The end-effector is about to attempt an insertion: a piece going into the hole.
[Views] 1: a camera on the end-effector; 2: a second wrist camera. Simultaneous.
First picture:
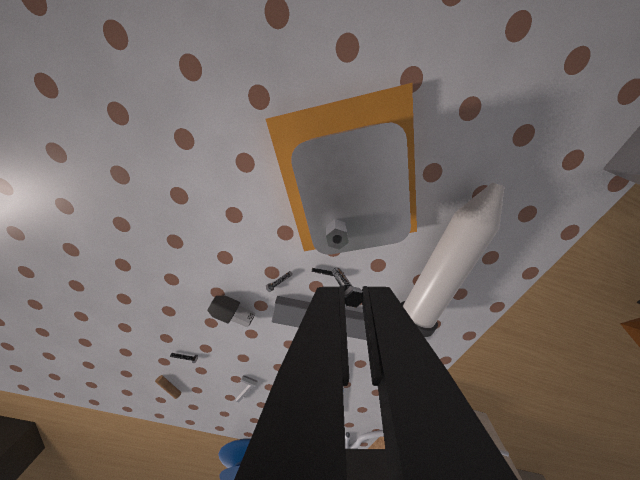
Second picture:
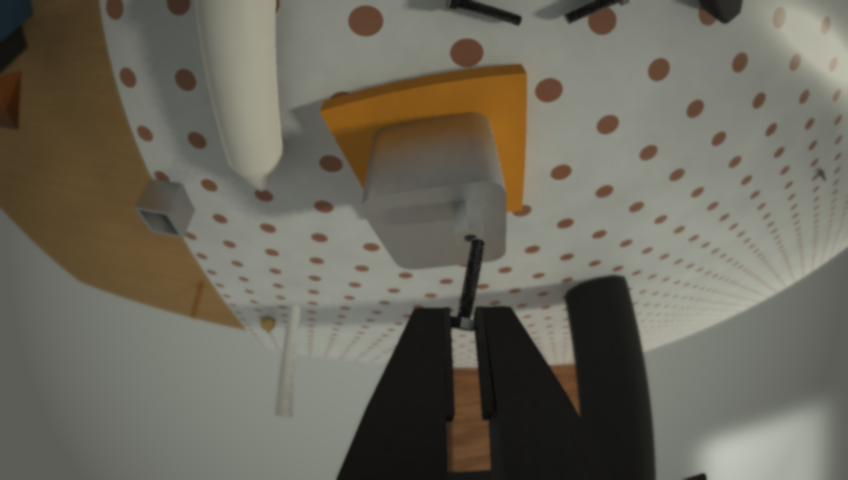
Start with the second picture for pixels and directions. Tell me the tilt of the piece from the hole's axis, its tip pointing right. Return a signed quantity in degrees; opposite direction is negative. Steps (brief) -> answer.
Tip at x=478, y=240
20 mm back along its center line: x=464, y=314
If it were straight, that would be at x=485, y=313
The difference has a component of 21.3 px left
At about 4.09 px/mm, that's 21.3 / 4.09 = 5.2 mm
Its back end leans asin(5.2 / 20) = 15° that way, so its tip points right
So: +15
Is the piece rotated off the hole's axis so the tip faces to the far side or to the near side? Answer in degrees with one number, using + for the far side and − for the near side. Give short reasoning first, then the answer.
If it were straight, the piece would be seen about 60° from end-on
It's seen about 70° from end-on
Its back end leans 70 - 60 = 10° to the far side, so its tip points to the near side
So: -10
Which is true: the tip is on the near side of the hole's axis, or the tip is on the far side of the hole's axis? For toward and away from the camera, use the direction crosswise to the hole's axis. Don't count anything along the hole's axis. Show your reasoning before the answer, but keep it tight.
The second picture: tip at x=478, y=240, hole at x=470, y=238
The first picture: tip at x=336, y=271, hole at x=337, y=239
Let g be the gap along the axis, d the offset away from the second picture's camera, and s the offset to the right in the second picture
s ≈ 2.4 mm
In the second picture it looks 0.9 mm out along the axis: 0.86 g + 0.51 d - 0.01 s = 0.9
In the first picture it looks 13.7 mm out along the axis: 0.44 g - 0.89 d + 0.1 s = 13.7
Solving: g = 7.8 mm, d = -11.3 mm
So: near side
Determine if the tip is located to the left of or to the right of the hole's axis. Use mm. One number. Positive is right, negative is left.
+2.4
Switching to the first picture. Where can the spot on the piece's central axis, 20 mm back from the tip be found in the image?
x=351, y=293
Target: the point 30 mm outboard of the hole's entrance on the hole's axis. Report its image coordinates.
x=339, y=281
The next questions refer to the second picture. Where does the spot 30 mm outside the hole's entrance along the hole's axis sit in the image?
x=477, y=333
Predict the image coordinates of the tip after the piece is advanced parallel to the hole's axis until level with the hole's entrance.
x=475, y=216
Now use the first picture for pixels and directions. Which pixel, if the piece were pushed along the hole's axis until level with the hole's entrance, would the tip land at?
x=336, y=261
